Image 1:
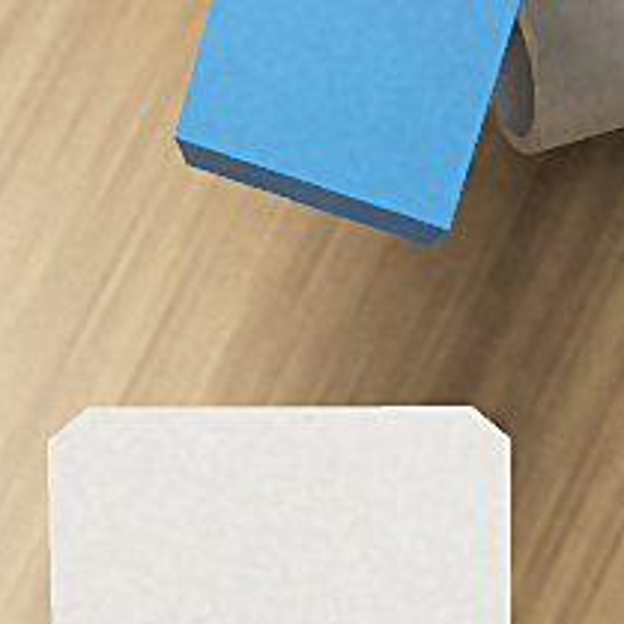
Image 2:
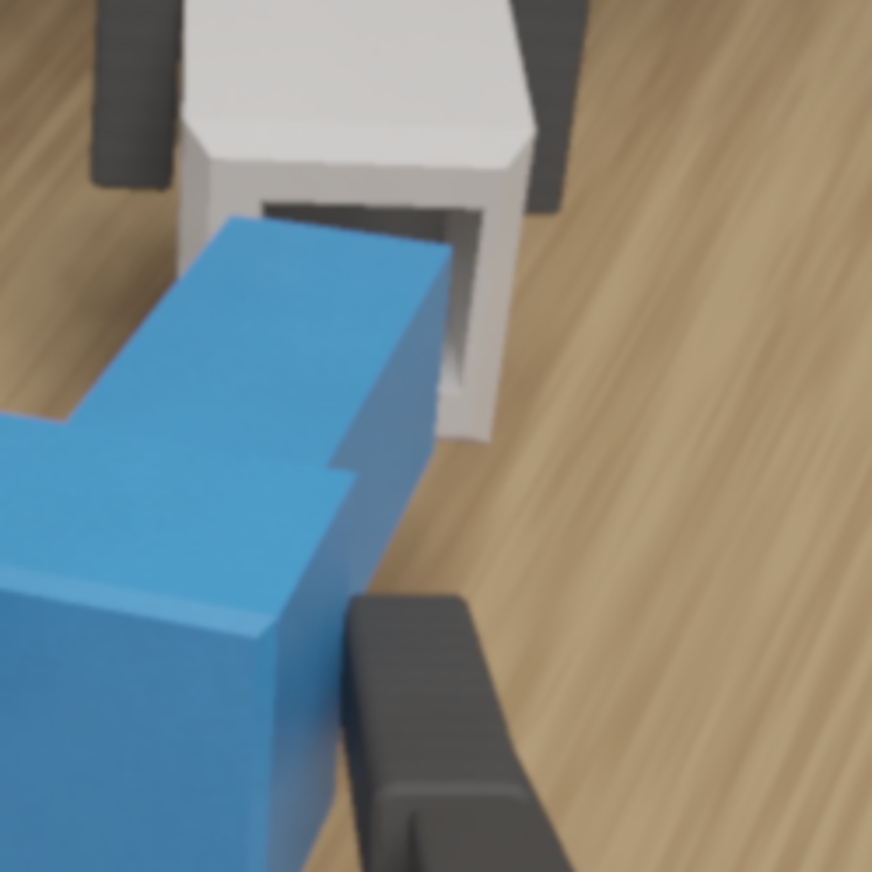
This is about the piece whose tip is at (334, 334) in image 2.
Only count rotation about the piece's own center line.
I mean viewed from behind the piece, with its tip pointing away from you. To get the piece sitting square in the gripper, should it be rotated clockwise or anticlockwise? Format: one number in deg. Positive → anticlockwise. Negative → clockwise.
1

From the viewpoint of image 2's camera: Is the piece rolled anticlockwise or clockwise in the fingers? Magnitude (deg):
clockwise, 1 degree

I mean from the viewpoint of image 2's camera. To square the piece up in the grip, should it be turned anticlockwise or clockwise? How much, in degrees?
anticlockwise, 1 degree
